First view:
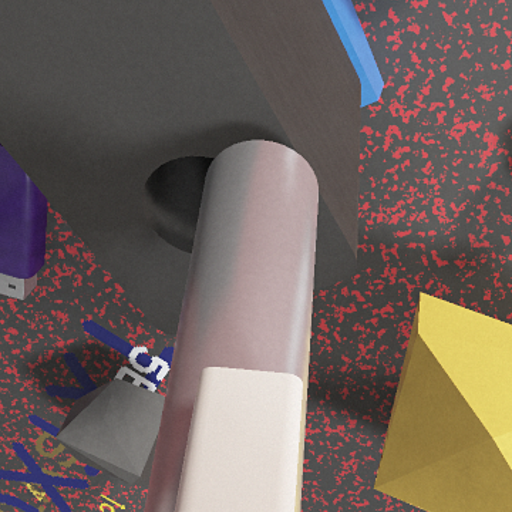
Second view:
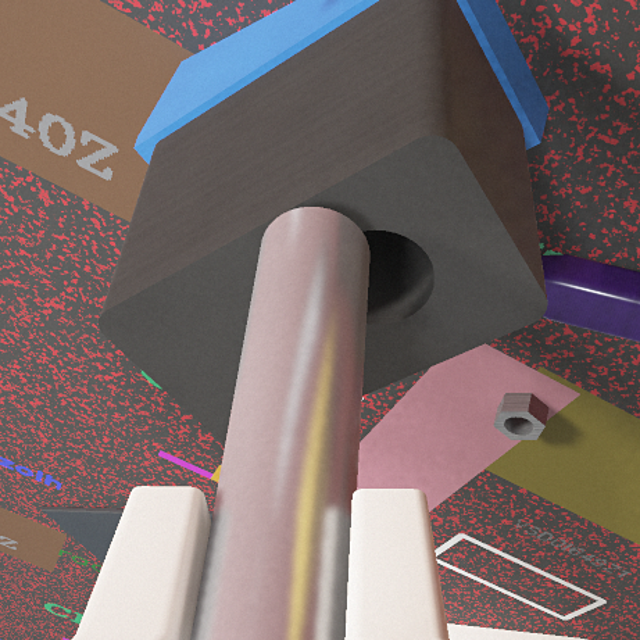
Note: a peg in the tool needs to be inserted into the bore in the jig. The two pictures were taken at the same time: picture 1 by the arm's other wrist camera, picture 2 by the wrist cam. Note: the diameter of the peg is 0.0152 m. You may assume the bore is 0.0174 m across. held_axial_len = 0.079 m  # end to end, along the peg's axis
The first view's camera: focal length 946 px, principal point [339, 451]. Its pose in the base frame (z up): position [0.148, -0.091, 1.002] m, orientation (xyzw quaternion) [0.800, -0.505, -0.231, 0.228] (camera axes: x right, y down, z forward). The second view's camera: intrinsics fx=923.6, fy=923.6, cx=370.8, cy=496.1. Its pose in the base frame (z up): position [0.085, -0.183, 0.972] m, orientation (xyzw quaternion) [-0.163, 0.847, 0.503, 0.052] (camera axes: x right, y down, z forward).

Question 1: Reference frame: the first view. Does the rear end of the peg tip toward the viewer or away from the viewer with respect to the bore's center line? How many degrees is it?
Toward, 0.3°
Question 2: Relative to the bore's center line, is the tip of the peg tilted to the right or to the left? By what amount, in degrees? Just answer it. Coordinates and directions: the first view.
Left, 0.3°
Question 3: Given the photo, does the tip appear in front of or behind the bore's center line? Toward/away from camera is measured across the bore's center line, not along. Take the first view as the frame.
In front
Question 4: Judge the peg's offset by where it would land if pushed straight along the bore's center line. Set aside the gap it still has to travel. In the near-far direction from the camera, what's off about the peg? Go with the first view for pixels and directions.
It's too near the camera.
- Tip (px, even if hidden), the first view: [262, 183]
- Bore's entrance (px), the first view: [203, 208]
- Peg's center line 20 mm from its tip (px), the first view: [251, 282]
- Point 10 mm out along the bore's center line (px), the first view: [194, 253]
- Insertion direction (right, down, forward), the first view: [0.03, -0.78, 0.63]
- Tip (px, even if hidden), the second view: [316, 248]
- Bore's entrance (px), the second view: [376, 279]
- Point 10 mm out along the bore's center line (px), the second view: [374, 323]
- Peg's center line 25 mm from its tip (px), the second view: [301, 371]
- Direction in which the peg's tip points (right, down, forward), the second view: [0.03, -0.78, 0.63]
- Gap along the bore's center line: 4 mm
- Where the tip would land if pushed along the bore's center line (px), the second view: [318, 230]
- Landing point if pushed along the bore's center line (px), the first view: [265, 165]
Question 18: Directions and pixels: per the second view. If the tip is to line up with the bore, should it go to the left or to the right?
Right
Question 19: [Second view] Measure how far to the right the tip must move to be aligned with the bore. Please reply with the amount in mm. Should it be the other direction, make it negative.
+9
